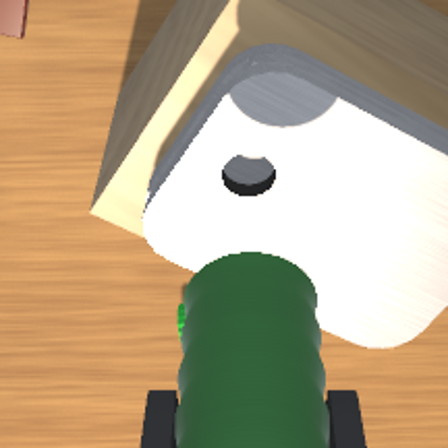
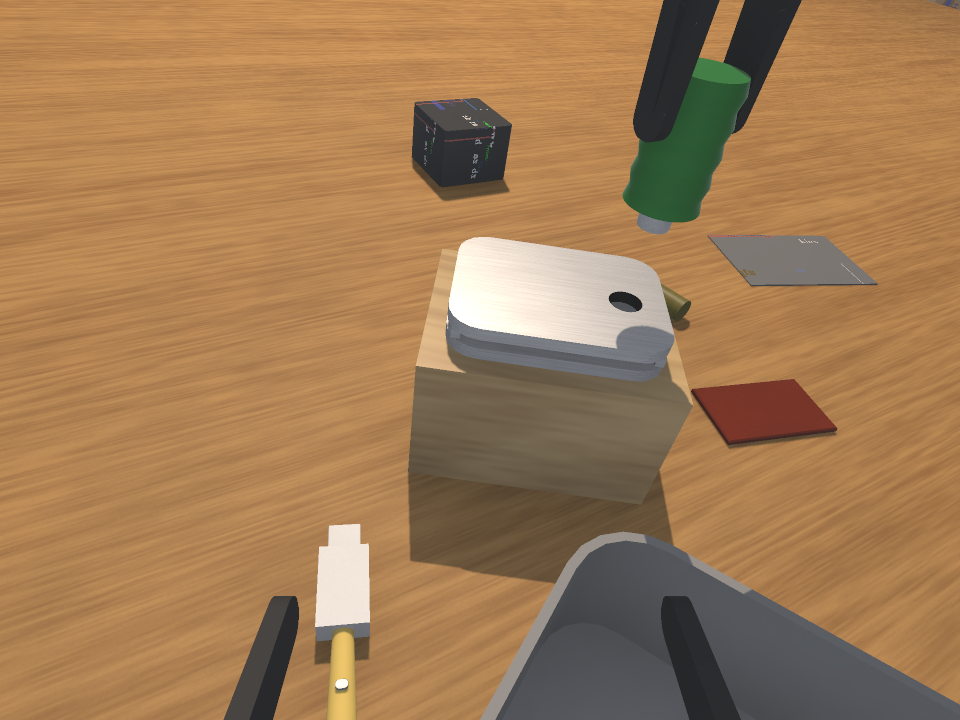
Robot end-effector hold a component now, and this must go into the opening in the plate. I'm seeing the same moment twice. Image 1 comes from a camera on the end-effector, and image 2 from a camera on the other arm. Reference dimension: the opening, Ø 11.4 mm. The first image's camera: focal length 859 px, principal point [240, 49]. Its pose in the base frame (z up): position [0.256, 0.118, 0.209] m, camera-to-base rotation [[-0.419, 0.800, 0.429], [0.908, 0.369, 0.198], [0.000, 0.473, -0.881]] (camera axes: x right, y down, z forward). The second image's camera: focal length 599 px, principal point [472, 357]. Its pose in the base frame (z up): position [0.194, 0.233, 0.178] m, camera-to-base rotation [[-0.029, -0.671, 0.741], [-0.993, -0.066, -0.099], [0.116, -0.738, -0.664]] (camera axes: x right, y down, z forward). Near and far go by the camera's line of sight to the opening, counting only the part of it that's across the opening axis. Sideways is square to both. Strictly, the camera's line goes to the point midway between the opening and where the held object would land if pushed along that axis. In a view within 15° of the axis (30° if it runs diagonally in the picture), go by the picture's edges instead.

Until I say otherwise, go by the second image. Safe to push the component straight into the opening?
Yes. It's lined up and straight, so slide it straight in.
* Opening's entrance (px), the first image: [248, 175]
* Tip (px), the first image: [250, 271]
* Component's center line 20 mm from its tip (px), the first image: [251, 359]
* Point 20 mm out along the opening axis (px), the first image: [249, 239]
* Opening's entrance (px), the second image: [625, 301]
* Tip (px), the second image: [652, 226]
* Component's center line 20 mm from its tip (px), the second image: [675, 162]
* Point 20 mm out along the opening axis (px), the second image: [644, 250]
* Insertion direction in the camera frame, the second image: [-0.12, 0.74, 0.66]
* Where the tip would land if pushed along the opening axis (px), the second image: [625, 301]
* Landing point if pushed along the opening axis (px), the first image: [248, 175]
